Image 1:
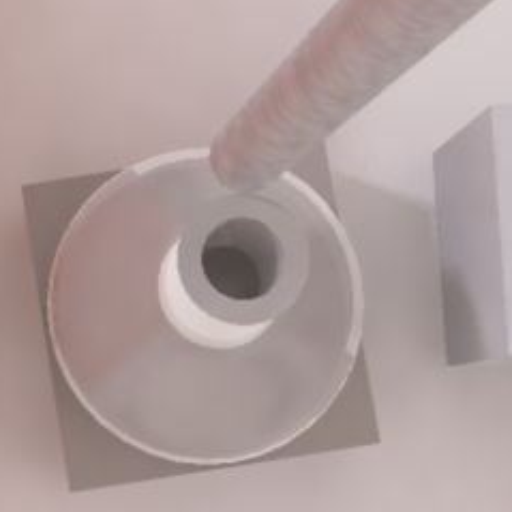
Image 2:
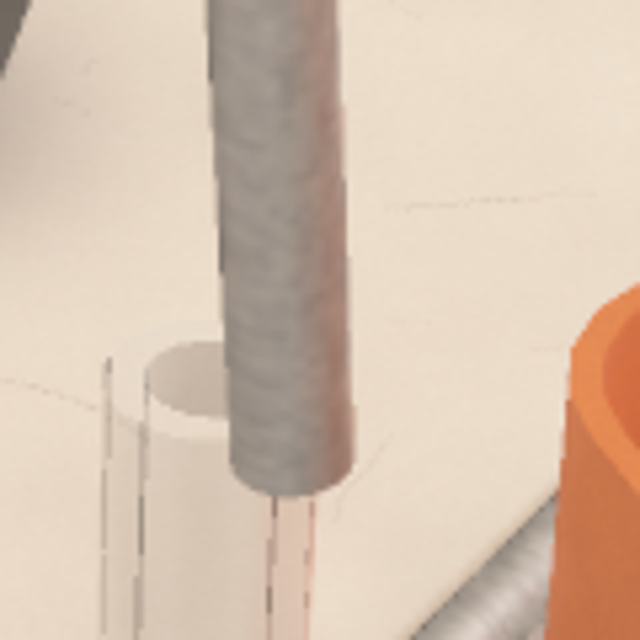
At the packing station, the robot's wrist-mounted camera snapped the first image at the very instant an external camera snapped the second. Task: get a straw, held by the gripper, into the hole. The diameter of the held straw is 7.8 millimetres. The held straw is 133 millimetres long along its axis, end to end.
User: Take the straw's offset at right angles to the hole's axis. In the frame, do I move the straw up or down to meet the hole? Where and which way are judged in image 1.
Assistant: down
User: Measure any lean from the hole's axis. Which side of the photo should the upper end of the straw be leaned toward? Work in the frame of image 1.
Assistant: The left.
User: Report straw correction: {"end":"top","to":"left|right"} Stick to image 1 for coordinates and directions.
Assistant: {"end":"top","to":"left"}
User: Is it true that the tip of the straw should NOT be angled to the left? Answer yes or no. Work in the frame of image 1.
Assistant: yes
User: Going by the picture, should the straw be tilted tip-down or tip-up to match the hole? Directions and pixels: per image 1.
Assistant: tip-up
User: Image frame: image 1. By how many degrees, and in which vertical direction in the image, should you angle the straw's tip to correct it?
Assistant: 2.1° up
